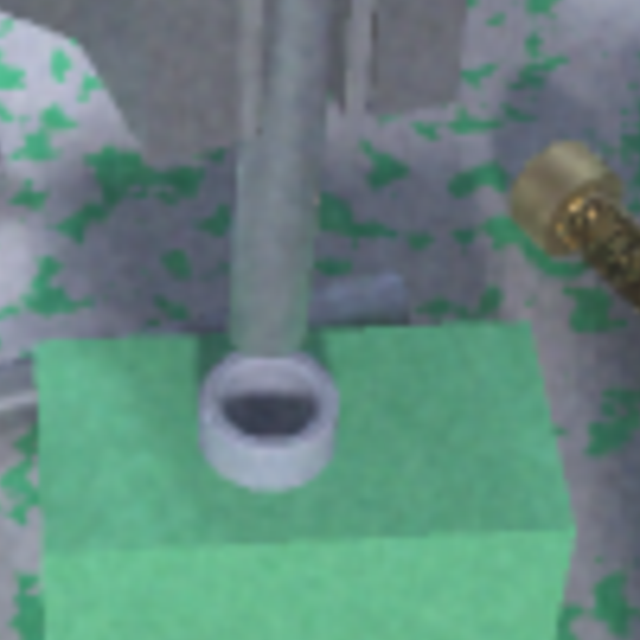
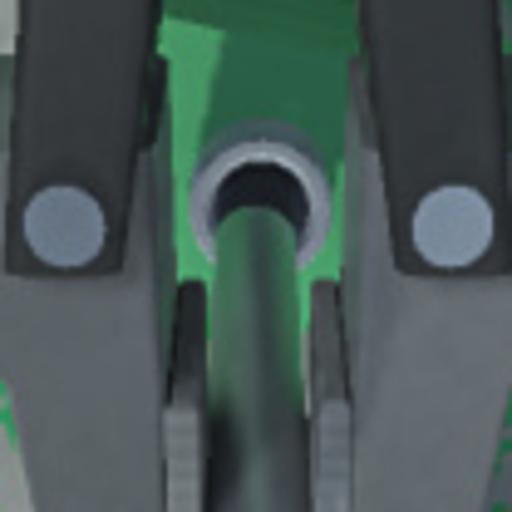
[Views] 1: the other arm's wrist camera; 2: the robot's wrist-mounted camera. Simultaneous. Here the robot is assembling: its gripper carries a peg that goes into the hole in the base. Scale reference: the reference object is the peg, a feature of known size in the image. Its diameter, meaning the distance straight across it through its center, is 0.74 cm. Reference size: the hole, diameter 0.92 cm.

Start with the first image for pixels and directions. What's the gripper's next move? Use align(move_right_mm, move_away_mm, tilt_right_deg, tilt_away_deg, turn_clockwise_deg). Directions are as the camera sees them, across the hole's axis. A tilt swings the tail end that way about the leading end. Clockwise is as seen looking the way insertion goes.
align(0.6, 0.0, -1, 2, 0)
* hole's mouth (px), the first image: x=269, y=396
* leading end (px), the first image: x=266, y=329
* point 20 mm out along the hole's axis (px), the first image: x=278, y=254
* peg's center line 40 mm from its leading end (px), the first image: x=291, y=20
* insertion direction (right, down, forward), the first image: [-0.02, 0.75, 0.67]
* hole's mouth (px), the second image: x=261, y=211
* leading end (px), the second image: x=255, y=246
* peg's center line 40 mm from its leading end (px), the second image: x=258, y=469
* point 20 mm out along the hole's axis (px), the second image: x=262, y=294
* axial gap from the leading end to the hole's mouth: 9.6 mm
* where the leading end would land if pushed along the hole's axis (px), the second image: x=254, y=208
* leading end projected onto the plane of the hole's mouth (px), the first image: x=263, y=395
